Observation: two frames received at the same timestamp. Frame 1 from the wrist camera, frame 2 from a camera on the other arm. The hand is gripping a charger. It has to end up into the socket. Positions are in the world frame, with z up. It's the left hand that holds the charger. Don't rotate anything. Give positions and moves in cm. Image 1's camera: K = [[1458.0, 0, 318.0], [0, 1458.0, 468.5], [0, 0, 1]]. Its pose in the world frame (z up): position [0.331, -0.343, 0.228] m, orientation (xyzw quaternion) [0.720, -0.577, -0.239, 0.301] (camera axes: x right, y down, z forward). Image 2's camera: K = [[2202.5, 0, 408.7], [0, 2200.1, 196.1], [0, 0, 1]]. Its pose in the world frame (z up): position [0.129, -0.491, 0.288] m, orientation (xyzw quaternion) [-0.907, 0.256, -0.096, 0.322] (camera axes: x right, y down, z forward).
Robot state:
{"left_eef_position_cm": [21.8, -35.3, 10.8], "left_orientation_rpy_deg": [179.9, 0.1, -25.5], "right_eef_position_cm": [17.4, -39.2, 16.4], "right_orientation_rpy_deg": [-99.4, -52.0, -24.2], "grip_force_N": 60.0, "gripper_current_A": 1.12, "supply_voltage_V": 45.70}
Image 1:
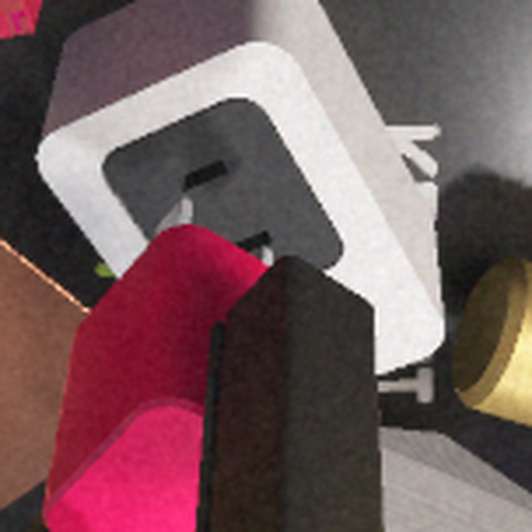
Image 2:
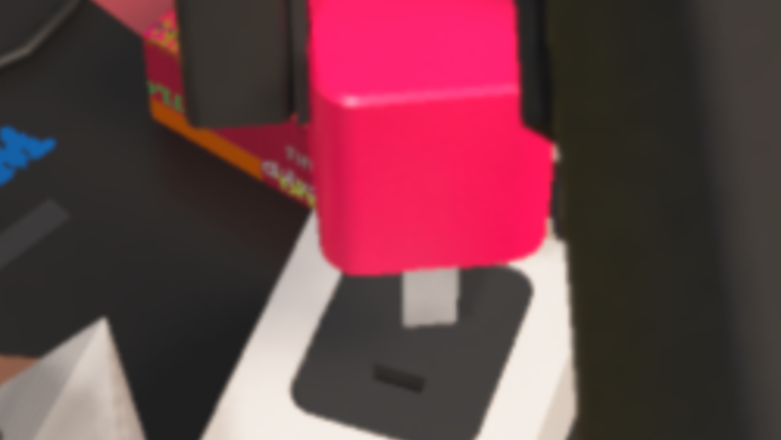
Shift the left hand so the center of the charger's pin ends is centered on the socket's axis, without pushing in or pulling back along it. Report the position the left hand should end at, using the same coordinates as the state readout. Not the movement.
[21.6, -35.4, 10.8]
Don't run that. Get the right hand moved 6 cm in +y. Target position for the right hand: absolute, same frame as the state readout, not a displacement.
[17.4, -33.2, 16.4]
